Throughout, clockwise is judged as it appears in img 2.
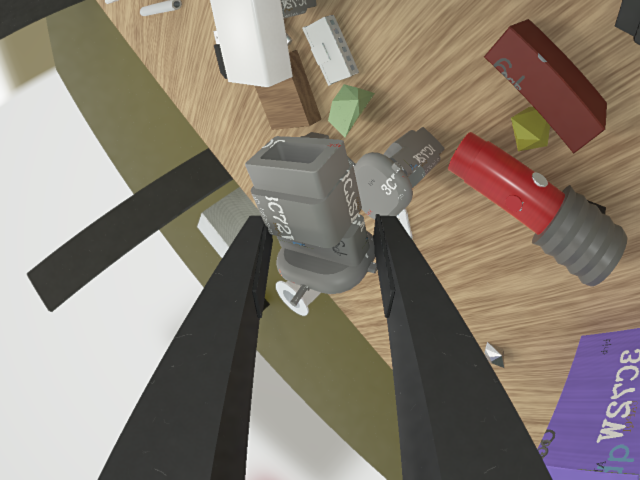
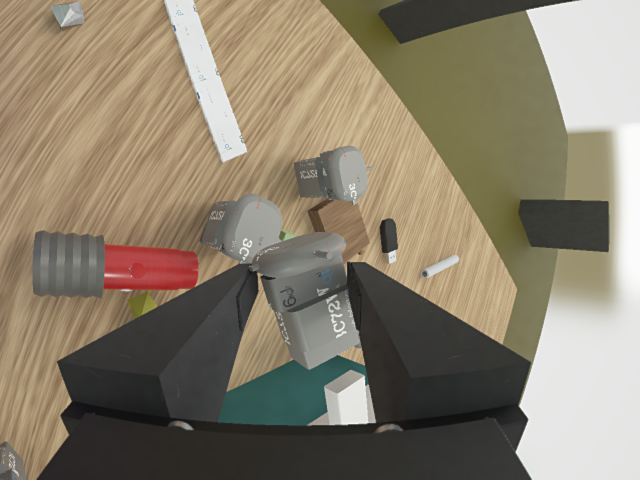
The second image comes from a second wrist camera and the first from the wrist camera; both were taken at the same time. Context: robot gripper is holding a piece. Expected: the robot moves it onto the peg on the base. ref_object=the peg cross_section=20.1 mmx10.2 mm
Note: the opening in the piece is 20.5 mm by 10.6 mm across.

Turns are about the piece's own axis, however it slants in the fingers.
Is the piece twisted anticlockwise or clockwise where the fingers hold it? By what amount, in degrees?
30° anticlockwise
